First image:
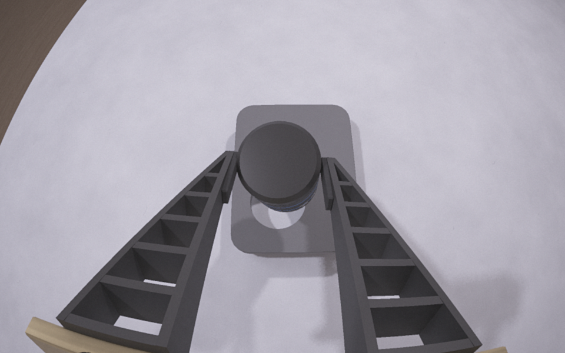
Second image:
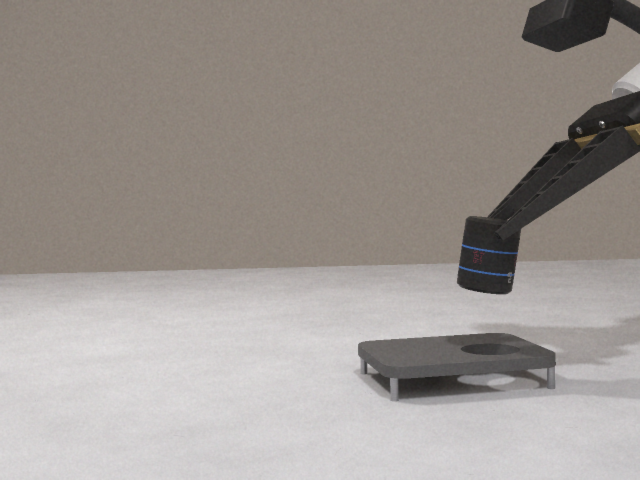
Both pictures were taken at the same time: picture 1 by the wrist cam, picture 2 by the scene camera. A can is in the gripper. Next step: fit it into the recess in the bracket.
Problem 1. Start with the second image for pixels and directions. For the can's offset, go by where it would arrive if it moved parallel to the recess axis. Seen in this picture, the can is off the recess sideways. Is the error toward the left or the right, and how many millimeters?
Toward the left, 3.6 mm
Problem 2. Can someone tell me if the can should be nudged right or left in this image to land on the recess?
It should be nudged right.
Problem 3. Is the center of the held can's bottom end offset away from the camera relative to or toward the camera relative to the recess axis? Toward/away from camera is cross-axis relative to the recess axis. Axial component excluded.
Away
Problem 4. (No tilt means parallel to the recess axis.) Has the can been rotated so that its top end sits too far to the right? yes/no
yes
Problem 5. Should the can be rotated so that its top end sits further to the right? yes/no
no
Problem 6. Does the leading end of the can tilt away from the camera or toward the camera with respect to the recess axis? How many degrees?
Away, 1°
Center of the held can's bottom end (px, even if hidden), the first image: (285, 180)
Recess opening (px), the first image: (277, 201)
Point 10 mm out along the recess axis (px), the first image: (277, 197)
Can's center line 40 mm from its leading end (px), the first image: (279, 163)
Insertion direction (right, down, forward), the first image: [0.02, 0.32, 0.95]
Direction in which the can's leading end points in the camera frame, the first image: [0.08, 0.18, 0.98]
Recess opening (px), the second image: (490, 349)
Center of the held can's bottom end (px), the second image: (483, 289)
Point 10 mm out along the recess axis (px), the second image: (489, 334)
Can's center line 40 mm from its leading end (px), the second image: (492, 229)
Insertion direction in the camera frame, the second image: [0.03, 1.00, 0.07]
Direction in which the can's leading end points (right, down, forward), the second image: [-0.12, 0.99, 0.11]
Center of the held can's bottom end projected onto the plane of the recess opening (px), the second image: (484, 347)
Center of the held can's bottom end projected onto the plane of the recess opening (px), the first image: (286, 199)
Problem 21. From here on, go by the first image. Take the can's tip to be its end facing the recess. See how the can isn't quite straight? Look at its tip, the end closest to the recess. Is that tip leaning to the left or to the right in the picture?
Right
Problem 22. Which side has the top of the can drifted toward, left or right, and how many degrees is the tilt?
Left, 4°
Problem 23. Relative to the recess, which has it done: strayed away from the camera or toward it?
away
